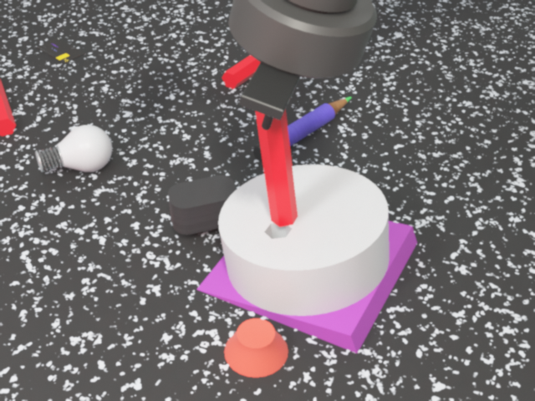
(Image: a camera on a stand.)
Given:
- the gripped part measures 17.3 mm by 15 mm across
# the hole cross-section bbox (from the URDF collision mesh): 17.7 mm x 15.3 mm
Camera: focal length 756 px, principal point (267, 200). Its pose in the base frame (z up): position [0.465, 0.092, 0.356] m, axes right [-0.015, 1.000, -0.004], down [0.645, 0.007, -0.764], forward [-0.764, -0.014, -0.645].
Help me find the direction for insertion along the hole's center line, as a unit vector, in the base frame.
[0.06, 0.11, -0.99]
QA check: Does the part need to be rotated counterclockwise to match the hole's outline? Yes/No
No
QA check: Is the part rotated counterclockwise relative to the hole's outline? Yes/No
Yes
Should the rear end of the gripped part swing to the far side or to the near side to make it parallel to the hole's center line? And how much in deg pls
0°
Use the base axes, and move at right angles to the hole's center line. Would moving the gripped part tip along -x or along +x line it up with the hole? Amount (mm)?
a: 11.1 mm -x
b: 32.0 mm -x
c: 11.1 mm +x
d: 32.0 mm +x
c
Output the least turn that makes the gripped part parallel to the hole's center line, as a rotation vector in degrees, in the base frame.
[0, 0, 0]
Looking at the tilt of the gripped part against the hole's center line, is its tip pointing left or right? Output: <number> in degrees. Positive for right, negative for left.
0
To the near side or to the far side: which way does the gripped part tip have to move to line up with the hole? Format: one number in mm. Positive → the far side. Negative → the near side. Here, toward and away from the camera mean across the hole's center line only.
-10.7
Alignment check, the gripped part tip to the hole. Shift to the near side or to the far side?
Near side
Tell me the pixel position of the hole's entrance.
(278, 230)
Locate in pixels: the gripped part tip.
(284, 218)
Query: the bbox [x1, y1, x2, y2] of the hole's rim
[264, 222, 291, 238]
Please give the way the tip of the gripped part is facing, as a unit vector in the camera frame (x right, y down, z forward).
[0.11, 0.79, 0.60]
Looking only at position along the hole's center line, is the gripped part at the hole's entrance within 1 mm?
Yes
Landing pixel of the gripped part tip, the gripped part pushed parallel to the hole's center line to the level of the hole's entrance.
(284, 218)
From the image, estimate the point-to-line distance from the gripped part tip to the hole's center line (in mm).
11.8
